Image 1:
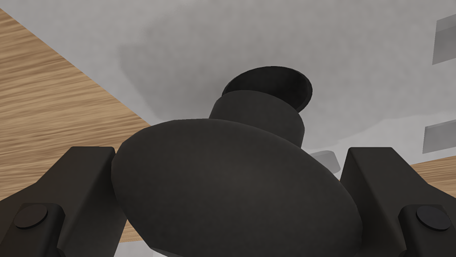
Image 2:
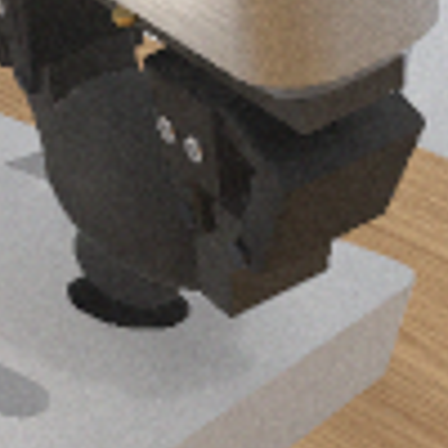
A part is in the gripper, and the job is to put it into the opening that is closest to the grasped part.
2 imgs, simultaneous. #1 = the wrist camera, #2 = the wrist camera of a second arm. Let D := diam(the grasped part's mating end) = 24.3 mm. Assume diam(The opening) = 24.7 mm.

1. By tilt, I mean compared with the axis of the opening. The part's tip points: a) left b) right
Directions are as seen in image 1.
b
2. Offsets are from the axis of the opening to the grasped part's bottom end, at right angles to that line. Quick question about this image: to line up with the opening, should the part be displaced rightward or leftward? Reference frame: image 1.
It should be displaced rightward.
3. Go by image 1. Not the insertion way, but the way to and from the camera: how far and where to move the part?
5.3 mm farther from the camera
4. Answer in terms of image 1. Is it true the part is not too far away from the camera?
Yes
